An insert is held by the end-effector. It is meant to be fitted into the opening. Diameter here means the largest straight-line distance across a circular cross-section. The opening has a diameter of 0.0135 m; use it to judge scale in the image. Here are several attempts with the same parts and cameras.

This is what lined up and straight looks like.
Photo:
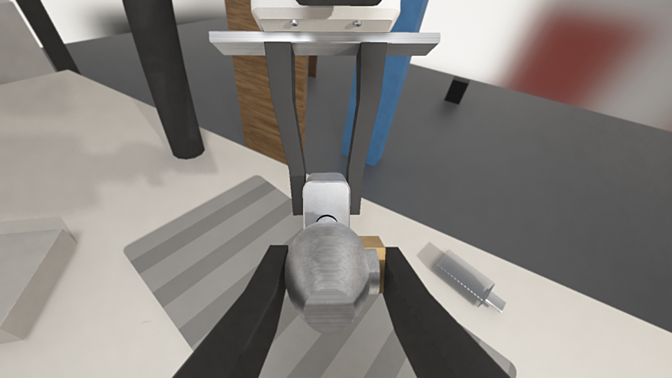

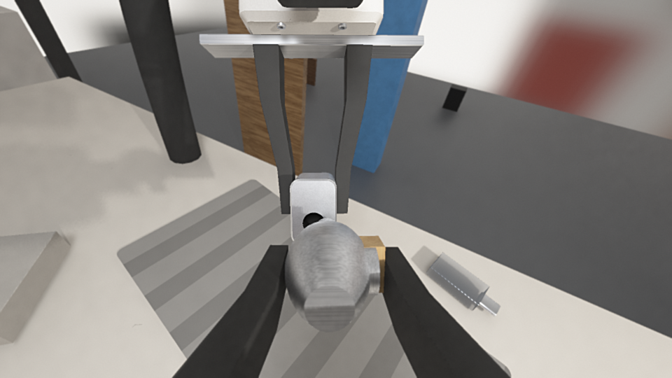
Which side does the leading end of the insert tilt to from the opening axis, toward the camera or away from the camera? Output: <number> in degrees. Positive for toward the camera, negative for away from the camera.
0.4
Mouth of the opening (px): (313, 223)
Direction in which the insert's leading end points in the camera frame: [-0.02, -0.16, 0.99]
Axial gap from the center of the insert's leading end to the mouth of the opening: 5 mm

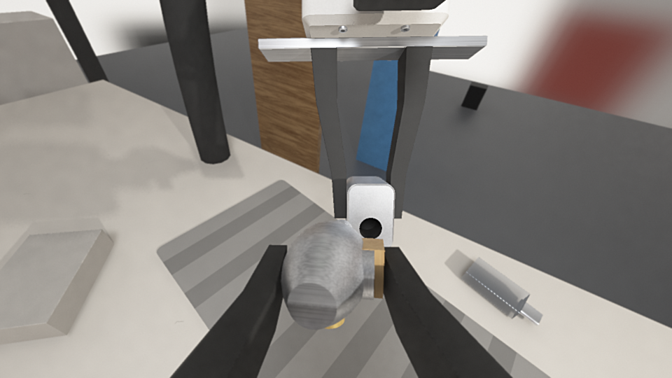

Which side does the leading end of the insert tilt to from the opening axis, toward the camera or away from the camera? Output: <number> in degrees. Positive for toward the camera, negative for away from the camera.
-2.5
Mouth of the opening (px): (370, 228)
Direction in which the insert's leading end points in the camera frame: [0.17, -0.14, 0.98]
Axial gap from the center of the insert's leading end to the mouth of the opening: 3 mm

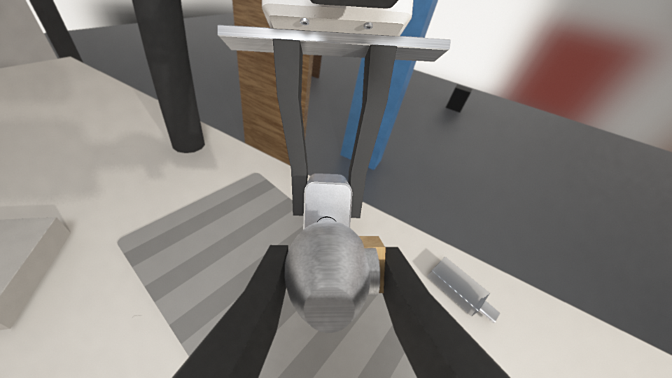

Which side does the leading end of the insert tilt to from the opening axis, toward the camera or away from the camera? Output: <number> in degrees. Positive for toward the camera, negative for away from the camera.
-0.5
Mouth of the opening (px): (326, 227)
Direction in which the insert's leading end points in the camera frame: [-0.02, -0.16, 0.99]
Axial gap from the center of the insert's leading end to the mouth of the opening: 1 mm

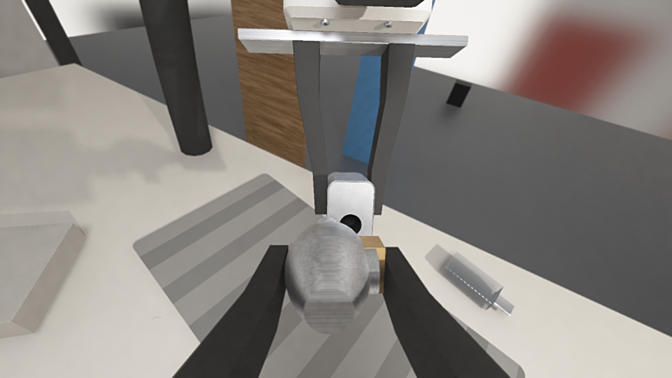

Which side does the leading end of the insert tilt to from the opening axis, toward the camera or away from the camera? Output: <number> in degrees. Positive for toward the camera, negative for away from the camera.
0.0
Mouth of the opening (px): (350, 225)
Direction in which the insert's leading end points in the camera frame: [-0.02, -0.18, 0.98]
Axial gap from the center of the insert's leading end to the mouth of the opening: 3 mm

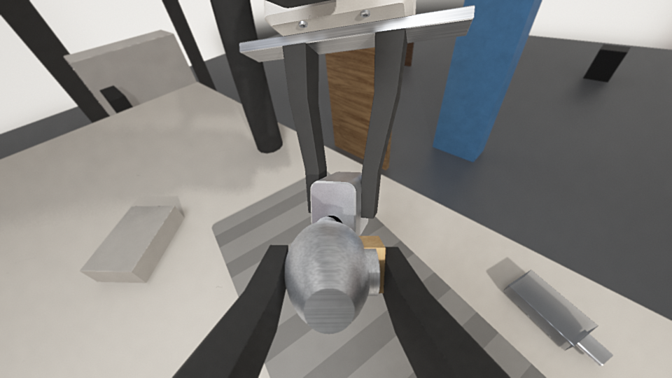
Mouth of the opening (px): (332, 226)
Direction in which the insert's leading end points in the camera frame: [-0.02, -0.18, 0.98]
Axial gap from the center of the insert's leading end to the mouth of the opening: 2 mm

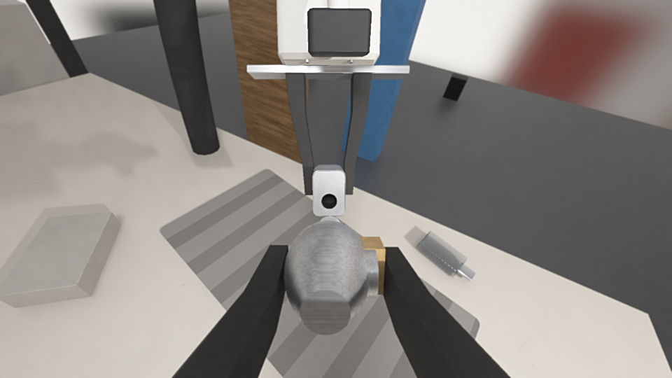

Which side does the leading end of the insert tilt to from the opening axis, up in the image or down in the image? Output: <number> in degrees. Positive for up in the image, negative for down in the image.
-0.2
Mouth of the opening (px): (329, 201)
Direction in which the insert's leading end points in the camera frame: [0.02, -0.19, 0.98]

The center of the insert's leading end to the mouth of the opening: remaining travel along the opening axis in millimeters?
Hard to tell when looking along the axis: probably 59 to 82 mm. A side view would help.

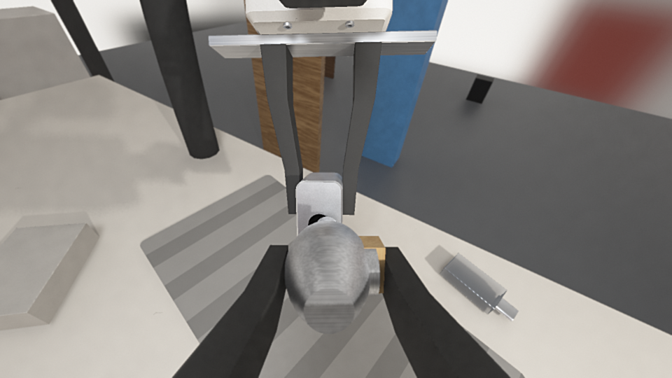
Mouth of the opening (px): (319, 224)
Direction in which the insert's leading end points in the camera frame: [-0.02, -0.18, 0.98]
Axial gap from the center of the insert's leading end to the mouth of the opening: 4 mm
